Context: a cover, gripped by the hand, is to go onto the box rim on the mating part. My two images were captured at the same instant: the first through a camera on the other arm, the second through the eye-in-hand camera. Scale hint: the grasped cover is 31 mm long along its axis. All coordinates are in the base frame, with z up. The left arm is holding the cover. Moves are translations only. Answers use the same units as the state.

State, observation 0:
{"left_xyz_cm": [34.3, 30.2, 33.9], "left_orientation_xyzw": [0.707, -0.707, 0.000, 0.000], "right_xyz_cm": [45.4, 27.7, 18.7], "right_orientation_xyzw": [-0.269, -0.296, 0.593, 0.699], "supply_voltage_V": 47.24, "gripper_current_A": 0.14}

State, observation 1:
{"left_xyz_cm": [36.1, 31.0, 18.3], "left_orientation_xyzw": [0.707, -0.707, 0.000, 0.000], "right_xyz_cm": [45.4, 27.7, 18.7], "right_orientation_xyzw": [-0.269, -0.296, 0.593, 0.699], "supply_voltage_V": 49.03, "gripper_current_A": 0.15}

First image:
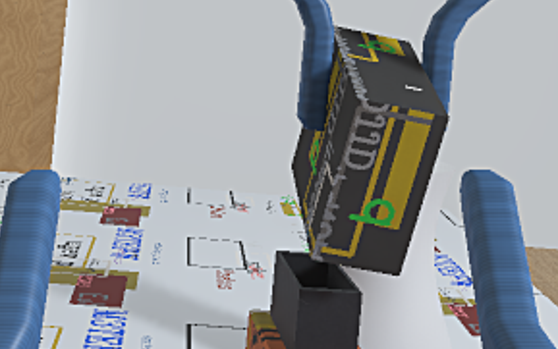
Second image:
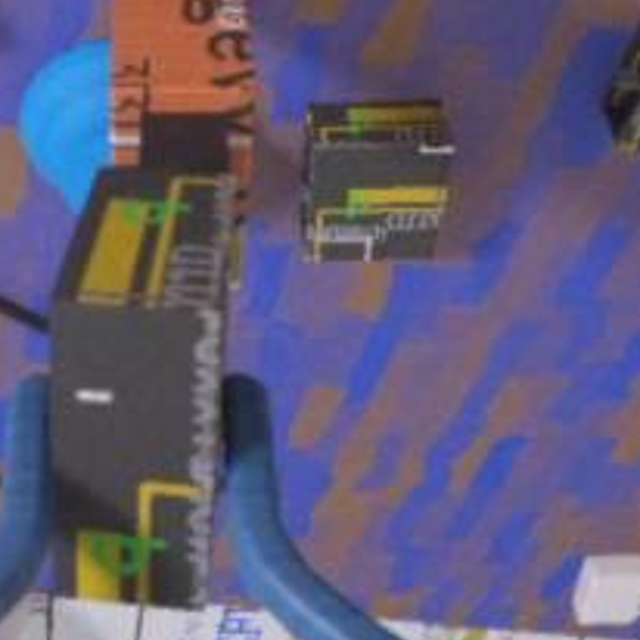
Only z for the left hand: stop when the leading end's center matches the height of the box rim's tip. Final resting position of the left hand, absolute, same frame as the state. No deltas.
[36.1, 31.0, 17.2]

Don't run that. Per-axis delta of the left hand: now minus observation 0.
[1.8, 0.8, -15.6]

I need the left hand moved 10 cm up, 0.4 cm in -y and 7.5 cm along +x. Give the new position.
[43.6, 30.6, 28.3]
